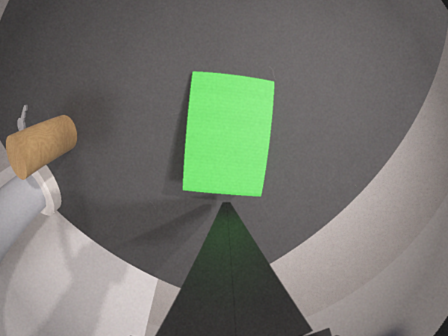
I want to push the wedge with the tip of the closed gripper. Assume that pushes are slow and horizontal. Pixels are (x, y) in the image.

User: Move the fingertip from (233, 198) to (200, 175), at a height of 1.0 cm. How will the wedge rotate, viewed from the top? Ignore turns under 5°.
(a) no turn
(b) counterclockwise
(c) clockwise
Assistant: c
